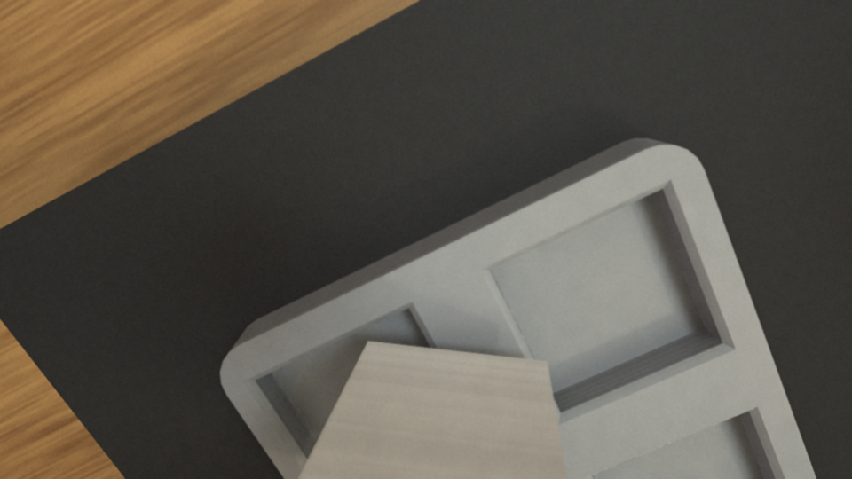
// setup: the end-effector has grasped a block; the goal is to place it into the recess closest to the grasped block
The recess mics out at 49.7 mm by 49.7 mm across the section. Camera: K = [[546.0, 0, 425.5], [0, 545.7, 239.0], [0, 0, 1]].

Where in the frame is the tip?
(449, 427)
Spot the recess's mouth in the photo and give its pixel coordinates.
(371, 417)
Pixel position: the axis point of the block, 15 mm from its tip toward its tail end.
(444, 464)
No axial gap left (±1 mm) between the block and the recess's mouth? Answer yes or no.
No
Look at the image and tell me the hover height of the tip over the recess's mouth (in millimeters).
7.3 mm
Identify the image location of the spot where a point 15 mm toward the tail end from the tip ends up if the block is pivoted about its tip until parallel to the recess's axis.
(452, 464)
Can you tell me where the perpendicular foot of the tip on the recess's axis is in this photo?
(369, 433)
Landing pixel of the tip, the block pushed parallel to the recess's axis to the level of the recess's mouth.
(448, 412)
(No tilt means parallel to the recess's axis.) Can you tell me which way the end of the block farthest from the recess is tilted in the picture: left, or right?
Left
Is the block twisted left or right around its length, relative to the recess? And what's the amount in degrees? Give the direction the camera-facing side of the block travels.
Right, 30 degrees
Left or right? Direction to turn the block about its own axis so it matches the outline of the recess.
Left
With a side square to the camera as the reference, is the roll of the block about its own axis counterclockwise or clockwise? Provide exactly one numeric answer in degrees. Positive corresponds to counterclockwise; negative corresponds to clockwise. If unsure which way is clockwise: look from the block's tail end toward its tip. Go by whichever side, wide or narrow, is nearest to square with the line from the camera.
+3
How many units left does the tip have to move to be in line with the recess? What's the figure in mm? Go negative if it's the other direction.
+22.2
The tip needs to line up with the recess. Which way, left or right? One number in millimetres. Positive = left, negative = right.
+22.2
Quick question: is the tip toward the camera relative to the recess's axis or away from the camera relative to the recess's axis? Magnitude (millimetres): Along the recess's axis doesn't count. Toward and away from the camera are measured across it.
Toward, 2.5 mm
